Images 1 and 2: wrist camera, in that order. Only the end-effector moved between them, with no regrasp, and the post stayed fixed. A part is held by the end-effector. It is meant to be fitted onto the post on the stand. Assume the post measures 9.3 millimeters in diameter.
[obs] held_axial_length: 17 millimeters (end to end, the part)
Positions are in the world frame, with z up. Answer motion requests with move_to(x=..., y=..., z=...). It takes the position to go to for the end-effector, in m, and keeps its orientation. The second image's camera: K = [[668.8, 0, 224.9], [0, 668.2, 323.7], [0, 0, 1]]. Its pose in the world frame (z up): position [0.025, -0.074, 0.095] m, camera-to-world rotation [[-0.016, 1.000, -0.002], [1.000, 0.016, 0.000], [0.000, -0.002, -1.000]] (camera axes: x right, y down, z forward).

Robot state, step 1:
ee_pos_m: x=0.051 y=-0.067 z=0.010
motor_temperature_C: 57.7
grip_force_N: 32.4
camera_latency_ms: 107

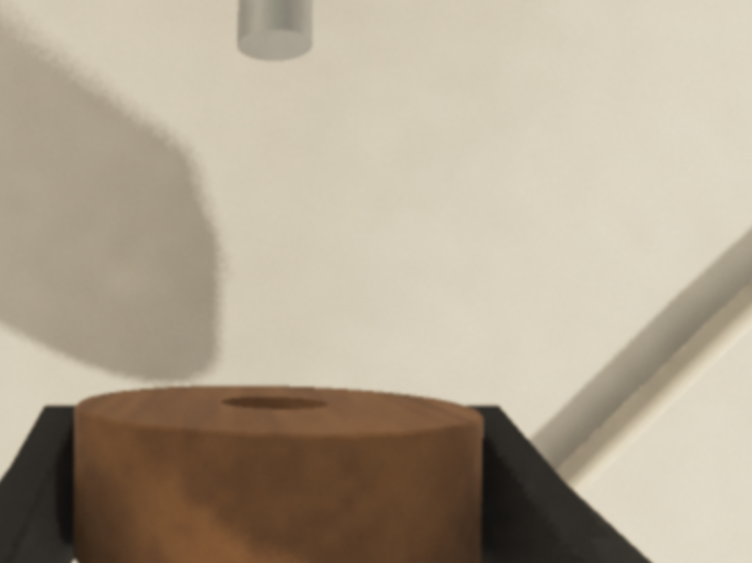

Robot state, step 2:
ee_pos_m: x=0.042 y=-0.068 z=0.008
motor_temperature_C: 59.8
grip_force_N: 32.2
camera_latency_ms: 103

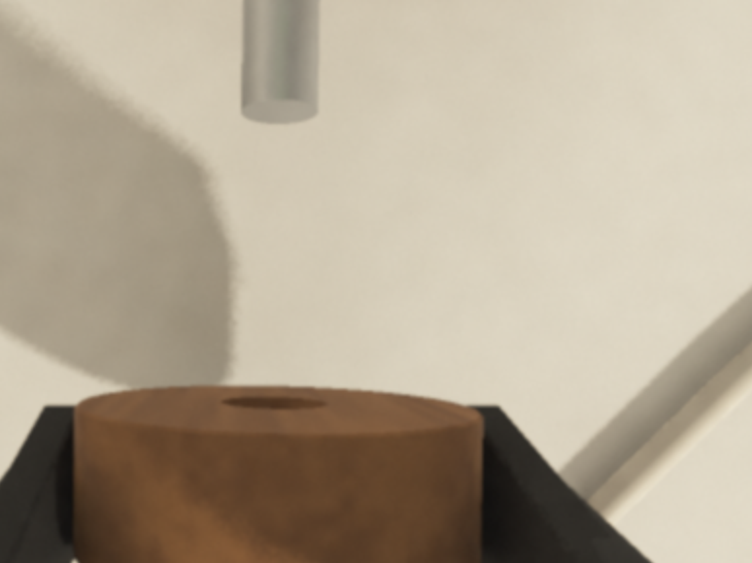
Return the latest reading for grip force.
32.2 N
